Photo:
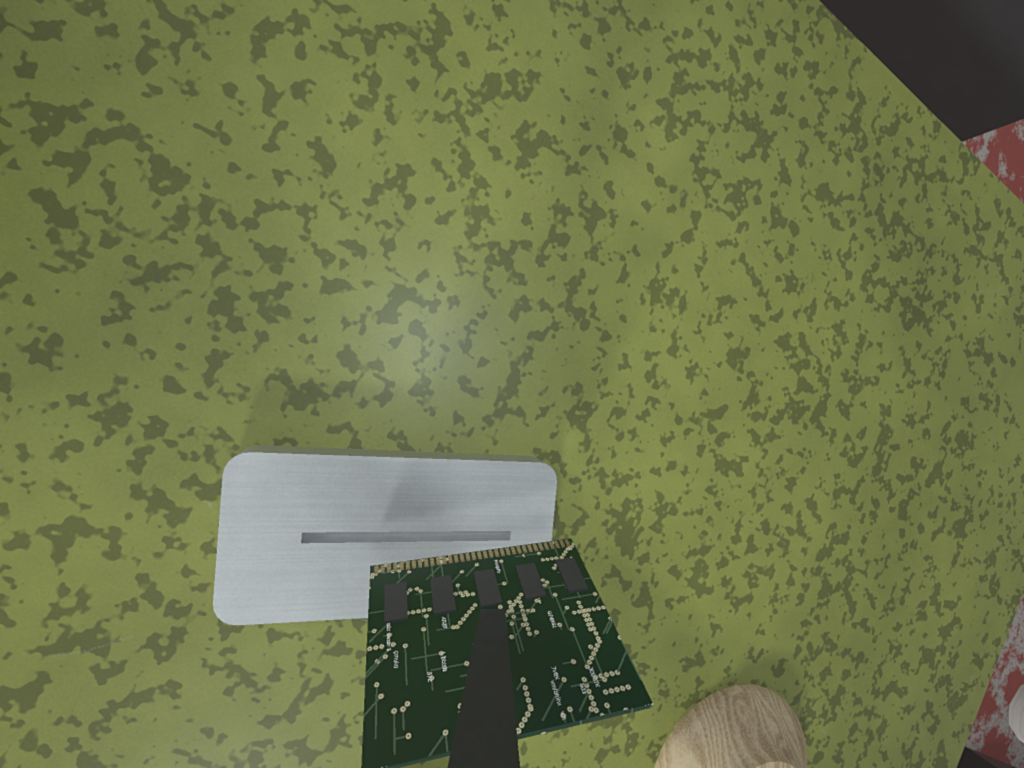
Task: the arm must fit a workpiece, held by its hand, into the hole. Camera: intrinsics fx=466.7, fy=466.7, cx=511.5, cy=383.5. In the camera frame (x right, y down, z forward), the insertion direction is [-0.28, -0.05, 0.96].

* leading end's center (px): (475, 552)
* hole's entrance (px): (412, 536)
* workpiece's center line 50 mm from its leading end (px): (508, 696)
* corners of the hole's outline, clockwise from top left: (301, 532), (511, 530), (510, 540), (300, 543)
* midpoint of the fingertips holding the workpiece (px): (493, 651)
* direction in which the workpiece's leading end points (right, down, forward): [-0.23, -0.41, 0.88]
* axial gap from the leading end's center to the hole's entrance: 8.8 mm
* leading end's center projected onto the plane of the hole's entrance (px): (470, 543)

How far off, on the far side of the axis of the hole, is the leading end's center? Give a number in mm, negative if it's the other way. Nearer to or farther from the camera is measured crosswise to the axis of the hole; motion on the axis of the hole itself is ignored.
10.9

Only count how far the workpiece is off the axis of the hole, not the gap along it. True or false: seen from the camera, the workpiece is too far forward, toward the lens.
False

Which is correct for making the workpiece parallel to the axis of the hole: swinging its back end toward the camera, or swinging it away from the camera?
toward

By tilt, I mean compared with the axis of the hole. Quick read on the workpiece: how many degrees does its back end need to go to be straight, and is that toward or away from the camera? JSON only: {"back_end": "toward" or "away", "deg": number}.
{"back_end": "toward", "deg": 20}

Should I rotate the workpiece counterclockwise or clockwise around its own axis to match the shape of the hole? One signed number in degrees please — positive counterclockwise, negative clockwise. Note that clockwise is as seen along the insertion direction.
-8

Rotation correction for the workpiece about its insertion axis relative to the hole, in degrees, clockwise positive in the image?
+8

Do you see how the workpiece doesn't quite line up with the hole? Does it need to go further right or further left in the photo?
It needs to go further left.

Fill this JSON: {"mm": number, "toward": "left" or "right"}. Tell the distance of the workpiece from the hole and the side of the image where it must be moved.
{"mm": 18.4, "toward": "left"}

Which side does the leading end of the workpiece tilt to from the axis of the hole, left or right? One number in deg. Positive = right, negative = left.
8

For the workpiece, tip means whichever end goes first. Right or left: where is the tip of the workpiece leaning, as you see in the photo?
right

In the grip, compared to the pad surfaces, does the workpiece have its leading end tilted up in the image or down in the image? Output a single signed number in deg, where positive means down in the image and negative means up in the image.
-23
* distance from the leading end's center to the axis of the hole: 21.4 mm
